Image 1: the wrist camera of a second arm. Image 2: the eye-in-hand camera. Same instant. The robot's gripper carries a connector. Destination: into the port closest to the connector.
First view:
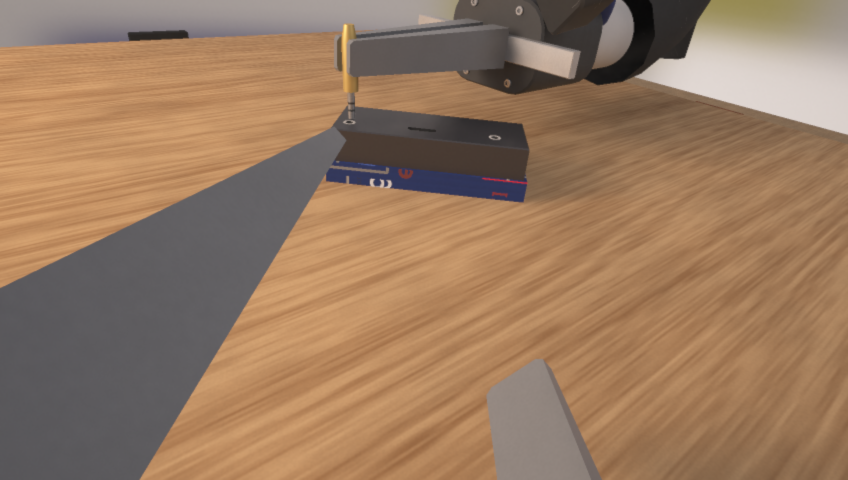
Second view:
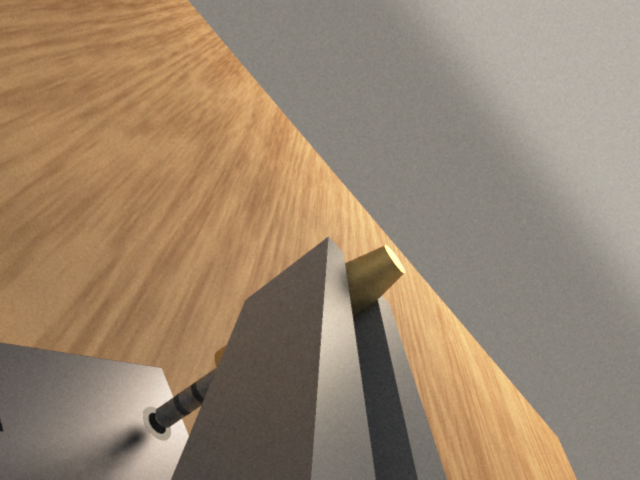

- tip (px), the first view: [351, 119]
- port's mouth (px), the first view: [349, 122]
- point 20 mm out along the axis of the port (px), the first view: [349, 82]
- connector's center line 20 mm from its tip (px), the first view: [350, 78]
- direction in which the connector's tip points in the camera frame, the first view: [-0.04, 0.87, 0.50]
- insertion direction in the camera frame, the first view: [-0.08, 0.85, 0.52]
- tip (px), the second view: [160, 419]
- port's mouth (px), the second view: [157, 423]
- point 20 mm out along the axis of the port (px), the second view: [252, 352]
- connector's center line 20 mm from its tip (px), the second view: [261, 350]
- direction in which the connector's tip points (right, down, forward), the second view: [-0.79, 0.57, 0.22]
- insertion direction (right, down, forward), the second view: [-0.77, 0.59, 0.25]
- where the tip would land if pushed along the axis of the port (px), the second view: [153, 425]
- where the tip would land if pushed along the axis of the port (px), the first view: [351, 122]

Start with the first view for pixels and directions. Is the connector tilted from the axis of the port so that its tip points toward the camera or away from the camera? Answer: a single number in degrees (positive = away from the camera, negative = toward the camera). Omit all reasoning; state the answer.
-1

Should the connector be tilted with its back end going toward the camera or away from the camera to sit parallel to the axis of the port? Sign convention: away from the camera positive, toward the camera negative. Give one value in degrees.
-1
